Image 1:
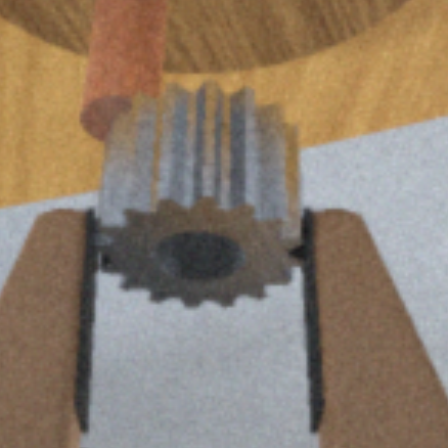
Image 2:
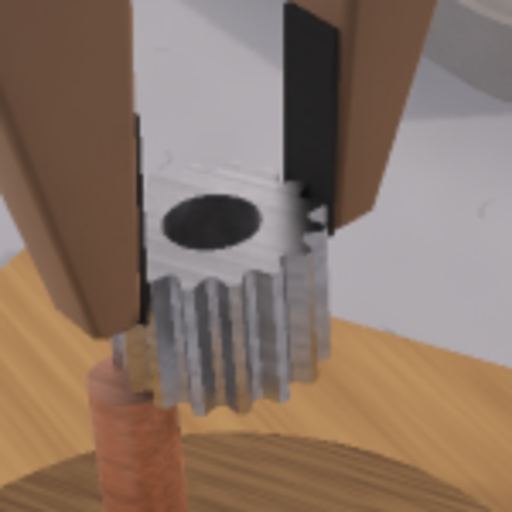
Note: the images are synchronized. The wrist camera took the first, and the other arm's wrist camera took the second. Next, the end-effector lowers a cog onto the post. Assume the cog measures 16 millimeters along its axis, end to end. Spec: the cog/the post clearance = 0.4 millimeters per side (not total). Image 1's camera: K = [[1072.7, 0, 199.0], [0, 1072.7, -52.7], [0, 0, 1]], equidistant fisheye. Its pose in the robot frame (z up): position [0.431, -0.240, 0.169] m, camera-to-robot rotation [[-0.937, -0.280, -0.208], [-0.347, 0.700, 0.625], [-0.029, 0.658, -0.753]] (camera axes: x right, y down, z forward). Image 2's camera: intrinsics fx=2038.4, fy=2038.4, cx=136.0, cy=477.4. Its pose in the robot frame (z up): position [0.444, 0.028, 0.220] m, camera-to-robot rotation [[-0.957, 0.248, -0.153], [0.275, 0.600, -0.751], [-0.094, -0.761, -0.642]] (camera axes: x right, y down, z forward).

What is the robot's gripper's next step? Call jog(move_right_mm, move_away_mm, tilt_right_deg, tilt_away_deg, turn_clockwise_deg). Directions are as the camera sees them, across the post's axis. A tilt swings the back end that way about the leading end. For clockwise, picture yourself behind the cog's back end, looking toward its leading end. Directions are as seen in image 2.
jog(-10.1, -2.8, 0, 0, 0)
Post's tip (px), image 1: (119, 121)
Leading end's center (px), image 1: (202, 144)
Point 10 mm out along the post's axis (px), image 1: (112, 188)
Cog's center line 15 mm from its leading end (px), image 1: (199, 248)
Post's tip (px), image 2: (130, 378)
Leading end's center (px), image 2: (222, 348)
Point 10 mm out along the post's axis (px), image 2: (121, 302)
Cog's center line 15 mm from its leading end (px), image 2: (212, 231)
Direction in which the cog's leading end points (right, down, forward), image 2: [0.09, 0.76, 0.64]
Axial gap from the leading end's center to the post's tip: 0.6 mm
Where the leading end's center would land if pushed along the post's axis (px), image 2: (222, 352)
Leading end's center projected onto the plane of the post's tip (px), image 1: (202, 140)
